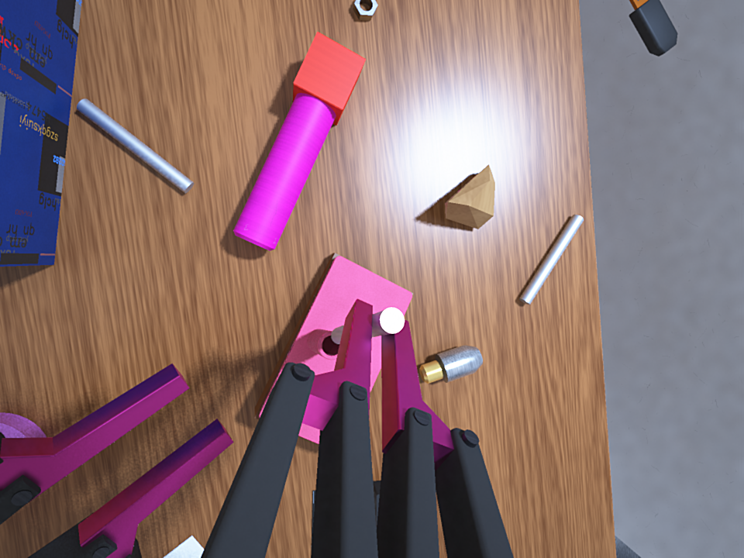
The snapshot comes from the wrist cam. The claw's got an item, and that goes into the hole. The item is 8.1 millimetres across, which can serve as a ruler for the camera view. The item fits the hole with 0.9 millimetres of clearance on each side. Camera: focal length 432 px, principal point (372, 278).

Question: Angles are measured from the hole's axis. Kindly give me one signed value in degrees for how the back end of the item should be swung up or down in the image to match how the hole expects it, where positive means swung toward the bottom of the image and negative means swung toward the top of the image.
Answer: +6.1°
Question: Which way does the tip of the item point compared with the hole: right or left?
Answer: Left
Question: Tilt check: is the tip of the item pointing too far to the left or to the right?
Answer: left
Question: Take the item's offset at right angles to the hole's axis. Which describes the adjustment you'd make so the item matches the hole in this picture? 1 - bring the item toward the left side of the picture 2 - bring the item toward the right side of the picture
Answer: 1
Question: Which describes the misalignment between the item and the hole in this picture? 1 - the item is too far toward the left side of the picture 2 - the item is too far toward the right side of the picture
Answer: 2
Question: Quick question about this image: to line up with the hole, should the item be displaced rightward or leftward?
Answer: It should be displaced leftward.
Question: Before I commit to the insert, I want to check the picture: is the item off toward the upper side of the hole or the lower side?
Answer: It's off toward the upper side in the picture.
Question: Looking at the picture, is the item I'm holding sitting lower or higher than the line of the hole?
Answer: higher
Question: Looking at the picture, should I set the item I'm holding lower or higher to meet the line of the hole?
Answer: lower
